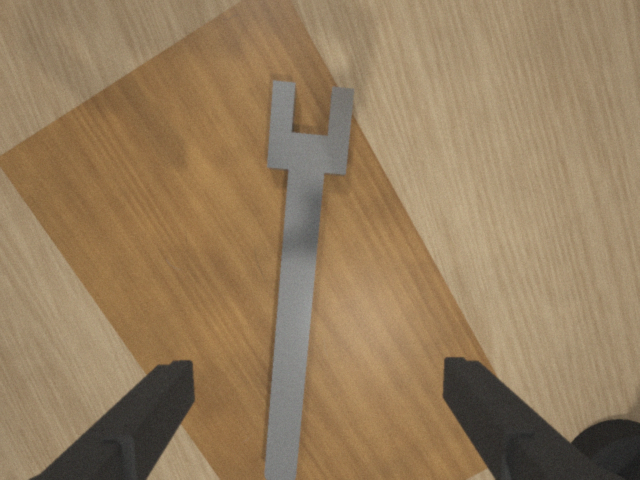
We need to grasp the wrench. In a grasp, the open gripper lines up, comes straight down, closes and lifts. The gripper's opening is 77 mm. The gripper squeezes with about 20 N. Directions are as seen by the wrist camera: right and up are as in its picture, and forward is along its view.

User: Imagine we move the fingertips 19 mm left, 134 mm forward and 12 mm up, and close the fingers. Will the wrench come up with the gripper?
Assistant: Yes
